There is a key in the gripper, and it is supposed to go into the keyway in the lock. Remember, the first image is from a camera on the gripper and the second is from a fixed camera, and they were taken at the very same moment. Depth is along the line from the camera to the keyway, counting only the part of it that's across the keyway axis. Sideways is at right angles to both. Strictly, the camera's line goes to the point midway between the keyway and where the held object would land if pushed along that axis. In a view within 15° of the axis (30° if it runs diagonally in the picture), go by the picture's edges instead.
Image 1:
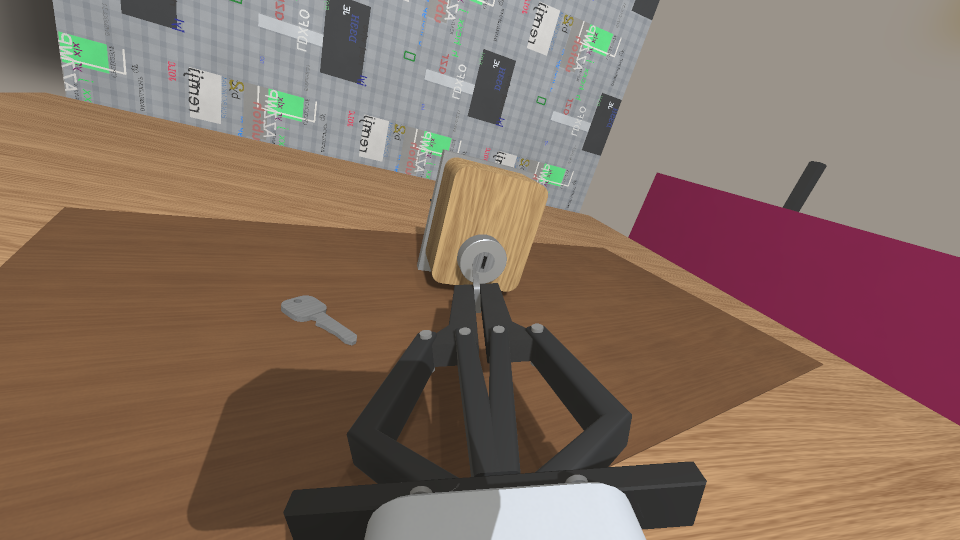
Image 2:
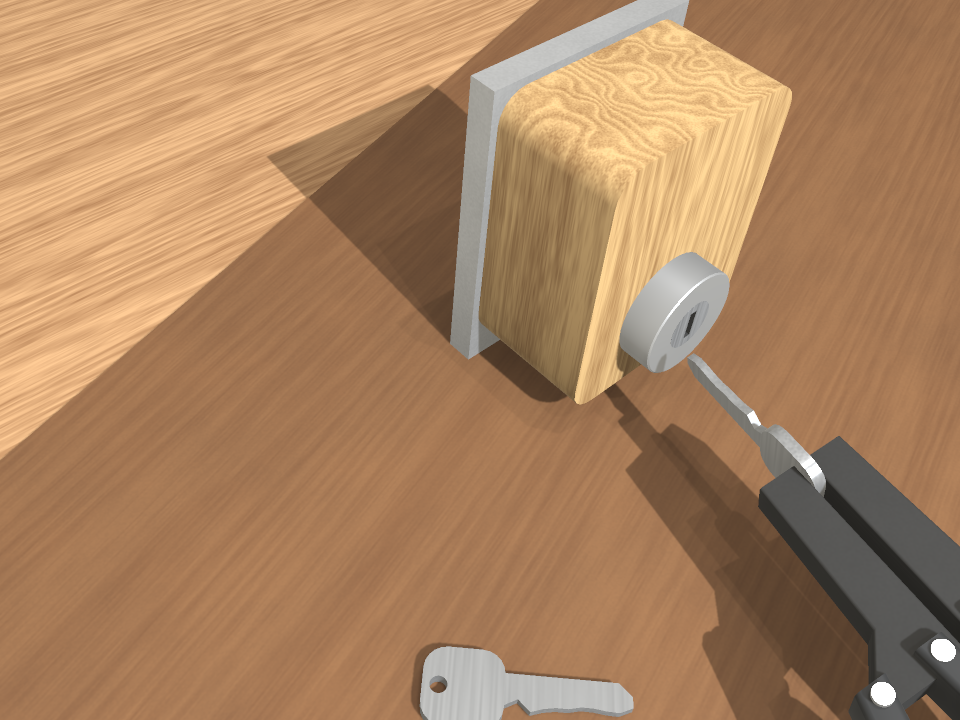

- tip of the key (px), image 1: (473,265)
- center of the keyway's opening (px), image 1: (483,262)
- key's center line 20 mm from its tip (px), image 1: (475,278)
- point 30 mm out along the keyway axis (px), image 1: (497,283)
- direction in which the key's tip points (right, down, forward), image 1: [-0.05, -0.39, 0.92]
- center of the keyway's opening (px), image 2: (689,324)
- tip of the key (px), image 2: (690,358)
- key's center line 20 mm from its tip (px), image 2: (742,413)
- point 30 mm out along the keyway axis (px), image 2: (783,394)
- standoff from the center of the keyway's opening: 7.6 mm
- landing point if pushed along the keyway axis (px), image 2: (667,340)
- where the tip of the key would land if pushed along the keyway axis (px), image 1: (471,260)

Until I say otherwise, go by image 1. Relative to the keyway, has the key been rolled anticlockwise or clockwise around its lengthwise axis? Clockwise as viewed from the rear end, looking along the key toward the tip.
anticlockwise

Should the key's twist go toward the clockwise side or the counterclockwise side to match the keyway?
clockwise

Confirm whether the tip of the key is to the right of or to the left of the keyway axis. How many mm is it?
6.5 mm left

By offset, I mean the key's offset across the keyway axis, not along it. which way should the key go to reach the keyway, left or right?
right

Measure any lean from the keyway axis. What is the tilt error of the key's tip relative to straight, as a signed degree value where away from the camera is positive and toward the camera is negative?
+8°

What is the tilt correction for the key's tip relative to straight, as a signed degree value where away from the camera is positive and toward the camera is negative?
-8°

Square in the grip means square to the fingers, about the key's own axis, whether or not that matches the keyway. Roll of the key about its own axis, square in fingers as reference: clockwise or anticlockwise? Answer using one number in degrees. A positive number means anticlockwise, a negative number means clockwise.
0

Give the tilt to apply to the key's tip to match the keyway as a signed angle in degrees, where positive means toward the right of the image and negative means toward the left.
-9°

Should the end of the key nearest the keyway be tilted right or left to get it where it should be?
left

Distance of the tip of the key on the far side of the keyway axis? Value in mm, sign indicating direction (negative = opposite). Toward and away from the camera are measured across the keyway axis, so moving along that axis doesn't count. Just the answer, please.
-6.0

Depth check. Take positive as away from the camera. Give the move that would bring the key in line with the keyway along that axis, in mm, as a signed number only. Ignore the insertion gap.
+6.0
